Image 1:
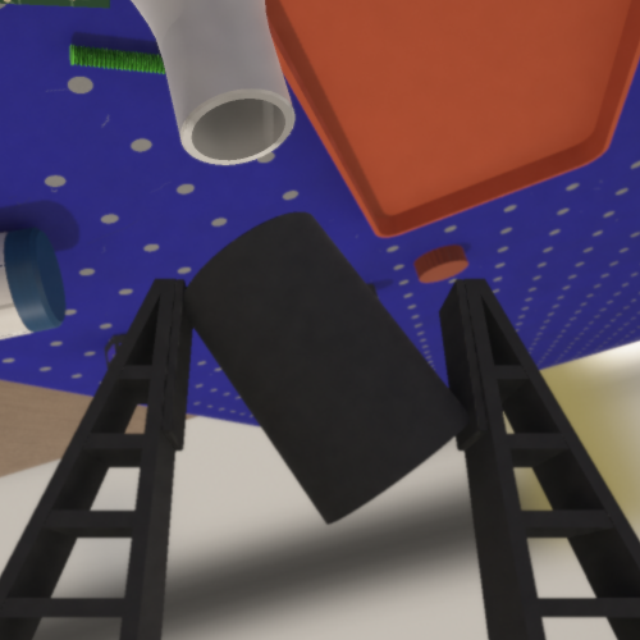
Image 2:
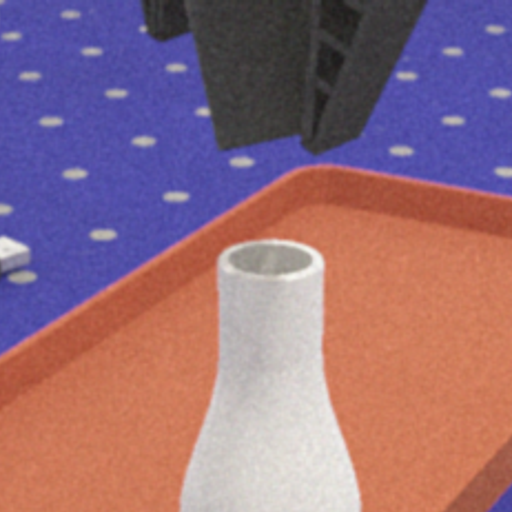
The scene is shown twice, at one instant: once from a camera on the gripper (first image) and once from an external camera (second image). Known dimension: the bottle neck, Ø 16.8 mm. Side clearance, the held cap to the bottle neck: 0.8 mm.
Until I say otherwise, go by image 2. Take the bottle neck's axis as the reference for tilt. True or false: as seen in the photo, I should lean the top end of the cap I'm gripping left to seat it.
False

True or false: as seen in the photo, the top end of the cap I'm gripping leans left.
True

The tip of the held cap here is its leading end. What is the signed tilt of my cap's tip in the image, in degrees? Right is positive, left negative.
12.5°

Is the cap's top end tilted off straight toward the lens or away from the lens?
Away from the lens, 17.3 degrees.

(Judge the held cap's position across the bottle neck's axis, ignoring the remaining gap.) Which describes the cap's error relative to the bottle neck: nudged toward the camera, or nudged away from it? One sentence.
It's nudged toward the camera.

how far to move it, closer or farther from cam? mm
farther, 2 mm

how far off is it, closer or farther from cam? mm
closer, 2 mm

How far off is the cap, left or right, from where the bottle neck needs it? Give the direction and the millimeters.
2 mm right

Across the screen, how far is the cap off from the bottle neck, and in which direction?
2 mm to the right

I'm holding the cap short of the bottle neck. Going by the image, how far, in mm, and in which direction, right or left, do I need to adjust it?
2 mm, left
